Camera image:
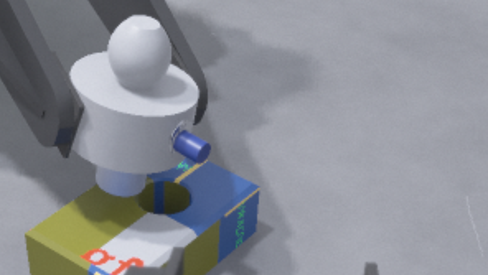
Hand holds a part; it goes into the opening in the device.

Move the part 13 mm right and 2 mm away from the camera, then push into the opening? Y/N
No. Tilt the part's upper end 9 degrees left and 4 degrees toward the camera, pivoting on its tip. Then make that move, and push it straight in.
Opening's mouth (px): (164, 195)
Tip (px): (120, 183)
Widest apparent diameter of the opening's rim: 55 px
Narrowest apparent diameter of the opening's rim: 34 px
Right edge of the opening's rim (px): (191, 195)
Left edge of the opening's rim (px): (136, 196)
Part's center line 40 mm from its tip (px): (139, 56)
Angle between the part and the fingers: 73 degrees
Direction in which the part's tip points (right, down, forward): [-0.20, 0.73, 0.65]
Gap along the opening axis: 6 mm
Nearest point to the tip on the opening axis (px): (163, 178)
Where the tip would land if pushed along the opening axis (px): (120, 200)
